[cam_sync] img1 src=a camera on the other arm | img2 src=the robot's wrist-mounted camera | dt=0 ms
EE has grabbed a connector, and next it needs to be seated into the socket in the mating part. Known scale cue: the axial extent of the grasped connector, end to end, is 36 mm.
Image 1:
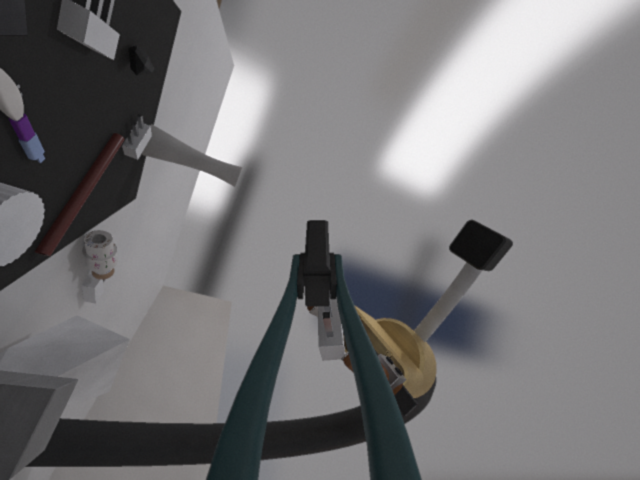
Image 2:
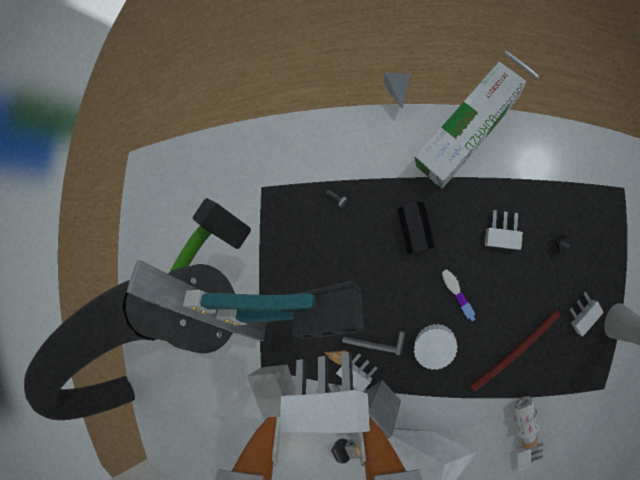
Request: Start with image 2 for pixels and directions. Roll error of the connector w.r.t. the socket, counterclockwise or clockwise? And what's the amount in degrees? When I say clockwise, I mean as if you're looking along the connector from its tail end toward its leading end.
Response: 1° clockwise

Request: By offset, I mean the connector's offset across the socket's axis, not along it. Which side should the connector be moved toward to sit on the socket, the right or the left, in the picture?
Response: right

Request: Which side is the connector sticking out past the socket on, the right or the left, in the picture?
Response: left

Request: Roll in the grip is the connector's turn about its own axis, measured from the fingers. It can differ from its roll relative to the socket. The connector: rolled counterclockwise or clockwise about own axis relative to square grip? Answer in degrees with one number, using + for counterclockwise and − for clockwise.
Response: 30

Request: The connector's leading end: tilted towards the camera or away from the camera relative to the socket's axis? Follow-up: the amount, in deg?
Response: 8° away

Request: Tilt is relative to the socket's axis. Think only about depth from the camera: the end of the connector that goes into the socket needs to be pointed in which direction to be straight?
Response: Toward the camera

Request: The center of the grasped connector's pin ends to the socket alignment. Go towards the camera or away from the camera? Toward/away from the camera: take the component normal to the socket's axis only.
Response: Away

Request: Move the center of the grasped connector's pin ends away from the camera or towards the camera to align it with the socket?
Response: Away

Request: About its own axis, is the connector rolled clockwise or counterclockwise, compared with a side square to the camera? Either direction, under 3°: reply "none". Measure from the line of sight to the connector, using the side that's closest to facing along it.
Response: Counterclockwise
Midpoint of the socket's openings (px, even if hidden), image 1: (317, 278)
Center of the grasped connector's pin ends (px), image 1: (325, 294)
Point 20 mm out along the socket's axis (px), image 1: (317, 304)
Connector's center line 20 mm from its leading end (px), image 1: (329, 315)
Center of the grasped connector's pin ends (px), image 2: (323, 357)
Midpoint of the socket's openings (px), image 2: (327, 334)
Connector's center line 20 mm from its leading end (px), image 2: (323, 398)
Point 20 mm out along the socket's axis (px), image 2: (327, 374)
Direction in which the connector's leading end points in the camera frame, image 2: [0.00, -0.77, 0.63]
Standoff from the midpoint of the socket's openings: 12.2 mm
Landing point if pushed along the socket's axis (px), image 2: (323, 332)
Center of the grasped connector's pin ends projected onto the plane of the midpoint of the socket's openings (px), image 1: (325, 278)

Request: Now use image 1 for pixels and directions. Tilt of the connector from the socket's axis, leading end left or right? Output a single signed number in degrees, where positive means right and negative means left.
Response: -7

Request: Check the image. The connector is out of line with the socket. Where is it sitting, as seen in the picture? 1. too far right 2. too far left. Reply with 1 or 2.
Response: 1

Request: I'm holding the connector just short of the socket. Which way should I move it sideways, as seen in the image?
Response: Left.
